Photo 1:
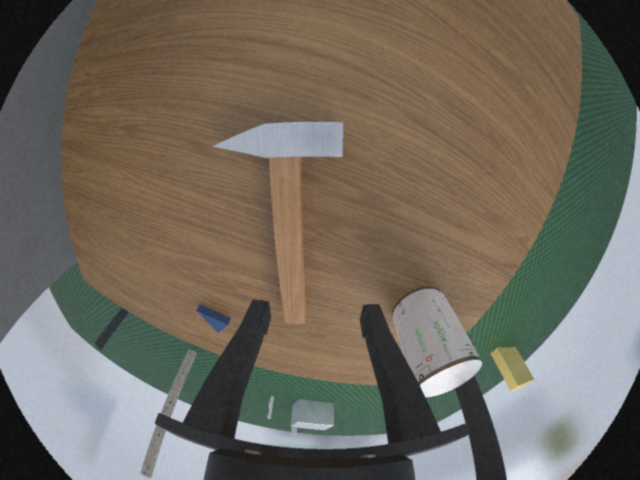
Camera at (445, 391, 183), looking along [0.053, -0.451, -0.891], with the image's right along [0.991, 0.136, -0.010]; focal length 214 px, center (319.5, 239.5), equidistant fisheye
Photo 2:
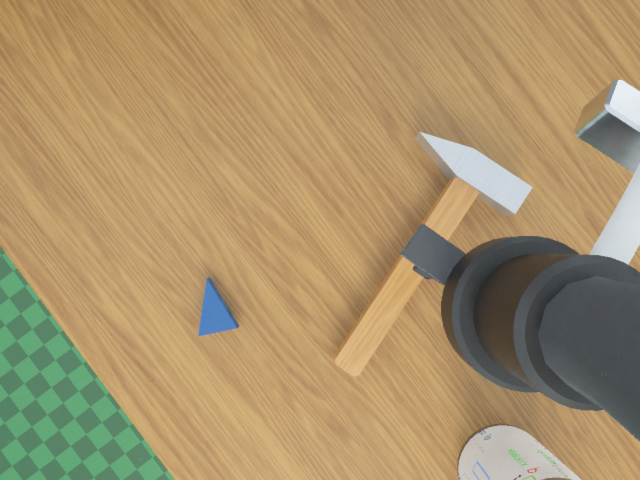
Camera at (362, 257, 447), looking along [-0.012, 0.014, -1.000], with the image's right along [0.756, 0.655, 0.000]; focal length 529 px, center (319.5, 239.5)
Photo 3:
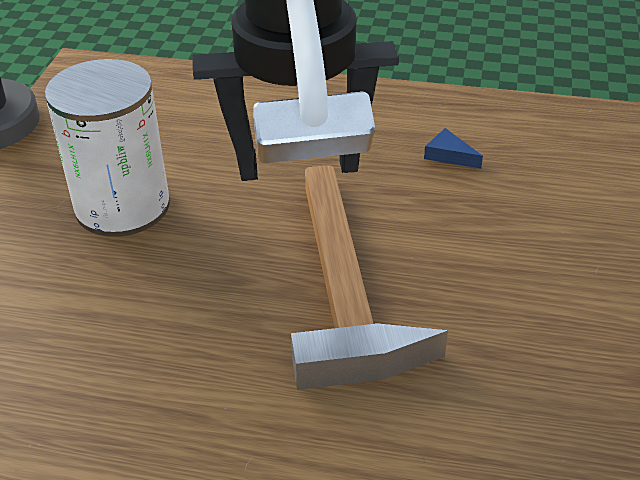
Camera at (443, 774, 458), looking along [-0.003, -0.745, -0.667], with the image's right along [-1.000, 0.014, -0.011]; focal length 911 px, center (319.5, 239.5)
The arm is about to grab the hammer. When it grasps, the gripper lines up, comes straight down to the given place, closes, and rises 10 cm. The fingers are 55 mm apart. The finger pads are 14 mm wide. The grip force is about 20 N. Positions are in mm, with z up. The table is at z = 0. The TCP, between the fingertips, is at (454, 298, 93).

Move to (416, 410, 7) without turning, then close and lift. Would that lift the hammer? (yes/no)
no
